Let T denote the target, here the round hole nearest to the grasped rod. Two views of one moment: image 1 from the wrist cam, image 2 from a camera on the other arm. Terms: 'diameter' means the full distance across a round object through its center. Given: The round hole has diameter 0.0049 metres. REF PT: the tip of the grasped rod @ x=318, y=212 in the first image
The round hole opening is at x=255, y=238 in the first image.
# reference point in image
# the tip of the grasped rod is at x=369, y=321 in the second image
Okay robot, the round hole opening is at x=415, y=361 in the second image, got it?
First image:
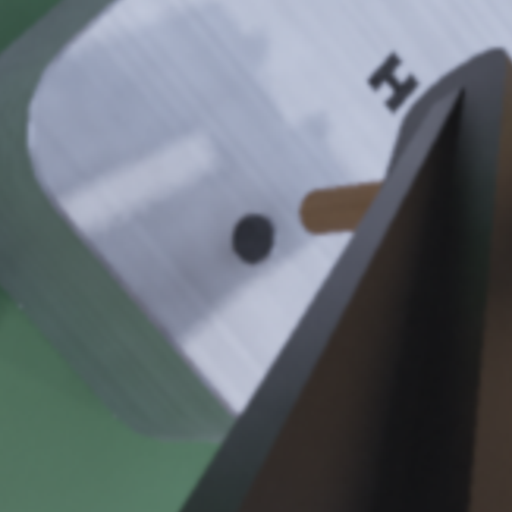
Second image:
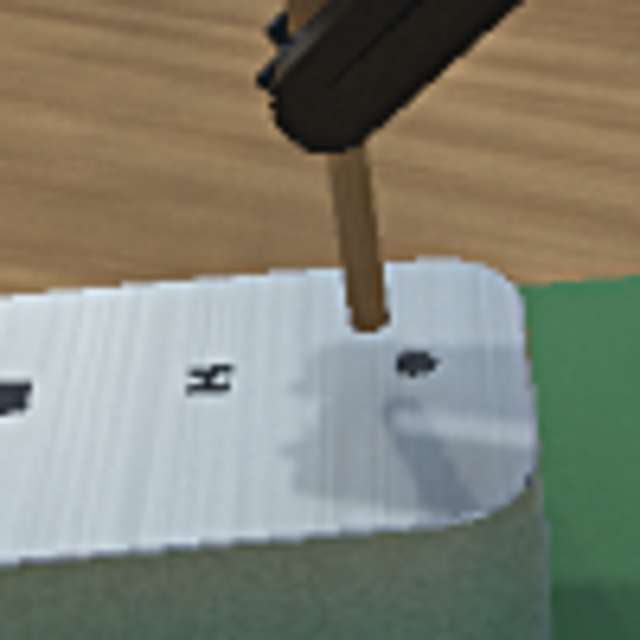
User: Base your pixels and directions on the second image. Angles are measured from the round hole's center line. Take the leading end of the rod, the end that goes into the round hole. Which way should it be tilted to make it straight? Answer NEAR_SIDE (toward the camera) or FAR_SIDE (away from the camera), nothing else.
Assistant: FAR_SIDE

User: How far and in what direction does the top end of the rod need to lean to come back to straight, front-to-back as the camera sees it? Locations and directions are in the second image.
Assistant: 3° toward the camera

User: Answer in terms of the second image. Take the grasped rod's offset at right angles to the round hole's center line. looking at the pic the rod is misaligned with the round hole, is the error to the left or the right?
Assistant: to the left

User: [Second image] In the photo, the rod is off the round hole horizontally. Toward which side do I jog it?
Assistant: The right side

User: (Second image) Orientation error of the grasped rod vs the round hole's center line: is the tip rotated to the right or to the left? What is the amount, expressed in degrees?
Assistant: Right, 1°

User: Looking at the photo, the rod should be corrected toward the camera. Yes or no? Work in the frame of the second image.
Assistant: Yes

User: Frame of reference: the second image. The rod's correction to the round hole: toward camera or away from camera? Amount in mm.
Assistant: Toward camera, 2 mm.
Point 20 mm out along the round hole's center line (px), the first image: x=356, y=221
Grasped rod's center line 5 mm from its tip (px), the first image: x=345, y=208
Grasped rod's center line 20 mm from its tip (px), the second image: x=348, y=166
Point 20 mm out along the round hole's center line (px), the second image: x=400, y=212
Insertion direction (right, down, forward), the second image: [0.06, 0.89, 0.44]
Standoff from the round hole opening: 5 mm
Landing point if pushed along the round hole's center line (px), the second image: x=373, y=356
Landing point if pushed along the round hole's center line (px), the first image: x=295, y=216

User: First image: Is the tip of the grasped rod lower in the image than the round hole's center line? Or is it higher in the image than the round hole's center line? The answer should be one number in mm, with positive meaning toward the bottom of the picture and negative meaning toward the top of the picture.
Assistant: -2

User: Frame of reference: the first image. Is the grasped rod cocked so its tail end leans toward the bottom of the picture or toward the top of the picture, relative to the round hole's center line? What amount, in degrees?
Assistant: Down, 1°
